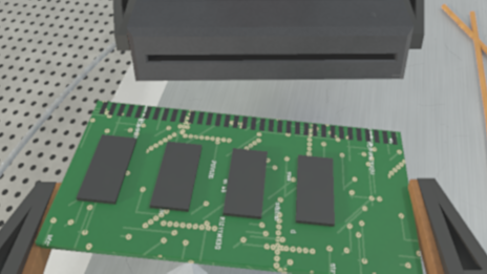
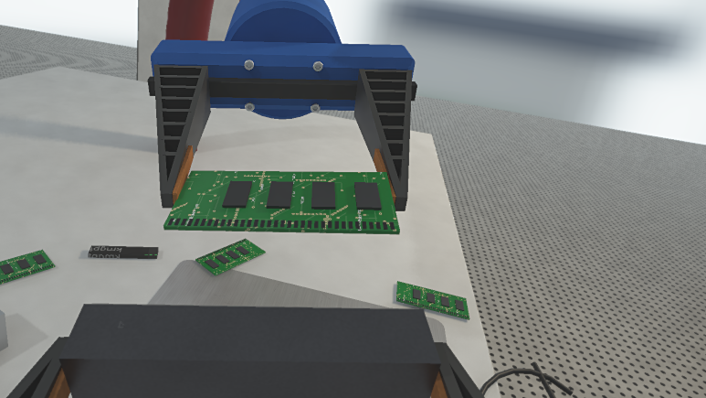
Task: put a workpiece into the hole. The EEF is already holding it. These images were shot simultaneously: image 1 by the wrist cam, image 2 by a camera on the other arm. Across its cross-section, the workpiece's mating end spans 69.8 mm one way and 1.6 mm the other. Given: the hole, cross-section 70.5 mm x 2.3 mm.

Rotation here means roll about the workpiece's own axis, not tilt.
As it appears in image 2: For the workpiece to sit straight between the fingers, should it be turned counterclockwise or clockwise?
Clockwise
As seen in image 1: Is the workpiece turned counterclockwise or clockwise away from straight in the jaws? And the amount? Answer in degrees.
Clockwise, 3 degrees
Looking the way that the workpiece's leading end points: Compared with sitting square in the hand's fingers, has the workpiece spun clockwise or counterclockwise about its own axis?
Clockwise
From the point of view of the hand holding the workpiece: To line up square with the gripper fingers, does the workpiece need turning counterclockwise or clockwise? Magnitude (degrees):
Counterclockwise, 3 degrees
